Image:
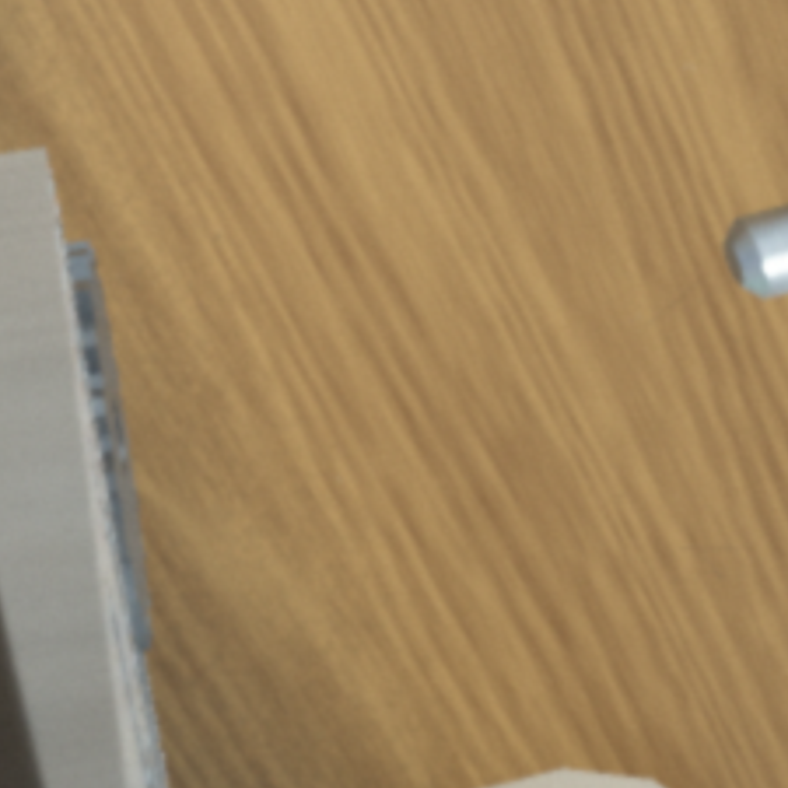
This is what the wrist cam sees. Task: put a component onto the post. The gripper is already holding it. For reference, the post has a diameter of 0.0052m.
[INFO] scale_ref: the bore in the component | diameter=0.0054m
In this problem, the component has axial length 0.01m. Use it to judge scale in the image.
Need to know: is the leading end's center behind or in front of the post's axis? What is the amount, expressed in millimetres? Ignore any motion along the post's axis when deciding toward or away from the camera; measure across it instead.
2 mm behind
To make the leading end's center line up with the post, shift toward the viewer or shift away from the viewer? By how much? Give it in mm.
2 mm toward
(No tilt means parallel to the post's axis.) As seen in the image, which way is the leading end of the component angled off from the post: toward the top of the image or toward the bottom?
bottom
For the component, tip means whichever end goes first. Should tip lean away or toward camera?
toward
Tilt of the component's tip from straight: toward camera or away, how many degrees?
Away, 1.6°
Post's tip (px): [733, 262]
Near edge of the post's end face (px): [739, 260]
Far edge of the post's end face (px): [727, 264]
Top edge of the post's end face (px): [724, 238]
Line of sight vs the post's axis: 75.8°
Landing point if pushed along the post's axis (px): [733, 280]
